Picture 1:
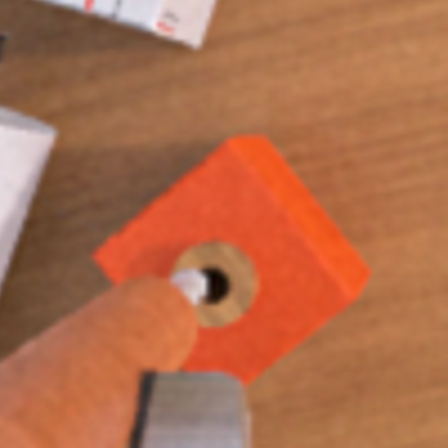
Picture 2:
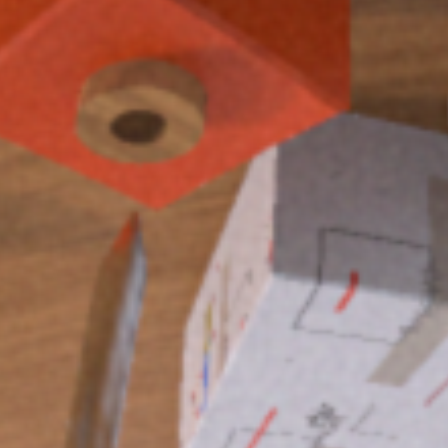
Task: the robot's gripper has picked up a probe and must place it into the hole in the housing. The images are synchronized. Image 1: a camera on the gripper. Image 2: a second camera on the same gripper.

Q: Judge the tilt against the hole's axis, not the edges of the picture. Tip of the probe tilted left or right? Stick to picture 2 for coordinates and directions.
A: Right

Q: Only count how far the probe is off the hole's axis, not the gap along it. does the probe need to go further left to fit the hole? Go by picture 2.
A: yes

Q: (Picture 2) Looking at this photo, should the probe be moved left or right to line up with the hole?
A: It should be moved left.

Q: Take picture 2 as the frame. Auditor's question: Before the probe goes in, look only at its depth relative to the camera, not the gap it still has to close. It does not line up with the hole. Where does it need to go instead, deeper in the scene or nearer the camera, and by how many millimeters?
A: Nearer the camera, 2.1 mm
